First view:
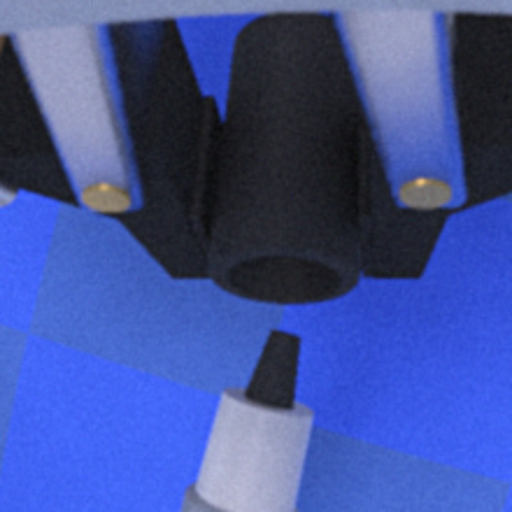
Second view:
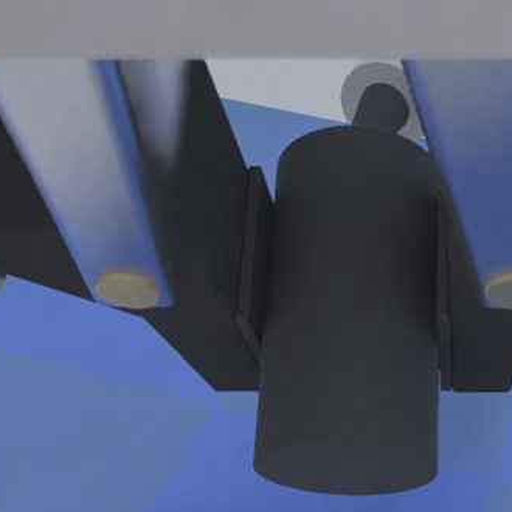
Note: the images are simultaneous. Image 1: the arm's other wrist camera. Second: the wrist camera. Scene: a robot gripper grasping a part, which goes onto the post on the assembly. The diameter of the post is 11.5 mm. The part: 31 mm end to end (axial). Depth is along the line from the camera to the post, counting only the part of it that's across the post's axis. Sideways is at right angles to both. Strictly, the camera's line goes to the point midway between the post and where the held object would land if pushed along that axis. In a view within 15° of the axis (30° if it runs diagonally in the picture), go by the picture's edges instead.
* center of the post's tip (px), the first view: (286, 333)
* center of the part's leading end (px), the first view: (284, 279)
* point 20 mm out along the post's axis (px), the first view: (333, 156)
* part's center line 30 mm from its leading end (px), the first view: (297, 59)
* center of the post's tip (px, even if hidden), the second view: (361, 144)
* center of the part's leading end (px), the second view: (359, 176)
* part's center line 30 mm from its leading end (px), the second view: (346, 458)
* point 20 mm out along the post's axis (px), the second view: (289, 257)
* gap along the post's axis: 0.6 cm
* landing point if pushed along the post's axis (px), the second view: (377, 147)
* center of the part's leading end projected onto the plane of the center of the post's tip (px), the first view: (271, 329)
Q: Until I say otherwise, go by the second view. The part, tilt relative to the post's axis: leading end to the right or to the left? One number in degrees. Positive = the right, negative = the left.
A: -24
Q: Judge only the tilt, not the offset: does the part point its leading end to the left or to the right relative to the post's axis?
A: left
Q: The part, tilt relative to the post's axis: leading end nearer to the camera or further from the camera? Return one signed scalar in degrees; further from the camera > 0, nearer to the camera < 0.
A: -12
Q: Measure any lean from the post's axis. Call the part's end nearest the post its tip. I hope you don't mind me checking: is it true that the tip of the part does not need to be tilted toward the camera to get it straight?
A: Yes
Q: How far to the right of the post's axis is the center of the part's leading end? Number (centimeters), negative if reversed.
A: +0.2
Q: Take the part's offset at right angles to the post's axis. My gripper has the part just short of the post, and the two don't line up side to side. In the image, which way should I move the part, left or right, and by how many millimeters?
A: Left, 2 mm
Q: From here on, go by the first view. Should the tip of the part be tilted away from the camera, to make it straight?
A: Yes
